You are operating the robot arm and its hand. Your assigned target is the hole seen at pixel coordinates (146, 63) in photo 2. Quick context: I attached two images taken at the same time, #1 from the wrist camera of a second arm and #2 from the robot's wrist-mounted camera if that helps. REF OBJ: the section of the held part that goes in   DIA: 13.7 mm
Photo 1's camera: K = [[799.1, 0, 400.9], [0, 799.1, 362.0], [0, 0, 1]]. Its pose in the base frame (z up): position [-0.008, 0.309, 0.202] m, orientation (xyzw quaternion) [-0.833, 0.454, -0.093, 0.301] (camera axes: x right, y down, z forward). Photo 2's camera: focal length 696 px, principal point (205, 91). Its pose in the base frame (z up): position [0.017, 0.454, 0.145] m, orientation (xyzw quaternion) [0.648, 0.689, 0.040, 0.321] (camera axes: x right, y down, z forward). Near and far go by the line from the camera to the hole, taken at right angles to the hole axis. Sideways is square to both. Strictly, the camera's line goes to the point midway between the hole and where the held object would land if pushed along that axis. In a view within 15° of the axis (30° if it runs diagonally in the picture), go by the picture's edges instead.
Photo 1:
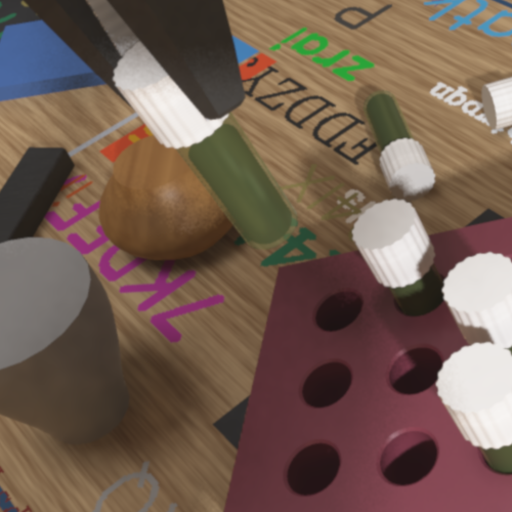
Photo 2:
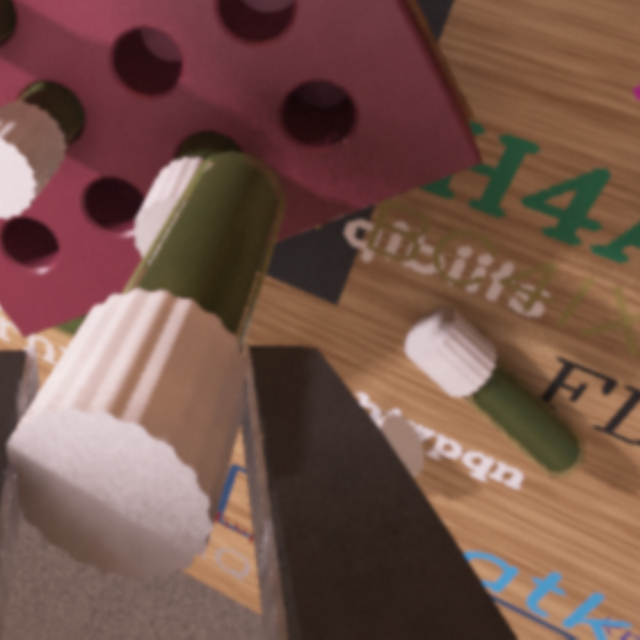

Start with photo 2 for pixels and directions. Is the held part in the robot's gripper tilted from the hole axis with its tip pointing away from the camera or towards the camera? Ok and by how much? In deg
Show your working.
If it were straight, the held part would be seen about 32° from end-on
It's seen about 31° from end-on
Its back end leans 32 - 31 = 1° towards the camera, so its tip points away from the camera
So: 1 degree away
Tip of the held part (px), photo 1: (272, 228)
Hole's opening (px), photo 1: (414, 368)
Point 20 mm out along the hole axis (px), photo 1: (385, 321)
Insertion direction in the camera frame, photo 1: [0.36, 0.57, 0.74]
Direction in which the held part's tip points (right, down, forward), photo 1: [0.33, 0.52, 0.79]
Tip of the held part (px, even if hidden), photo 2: (238, 193)
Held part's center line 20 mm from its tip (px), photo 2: (202, 276)
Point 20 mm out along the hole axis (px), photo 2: (116, 102)
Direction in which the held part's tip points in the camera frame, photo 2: [0.25, -0.34, 0.91]
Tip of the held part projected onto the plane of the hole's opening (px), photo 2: (271, 80)
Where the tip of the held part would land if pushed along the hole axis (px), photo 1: (347, 337)
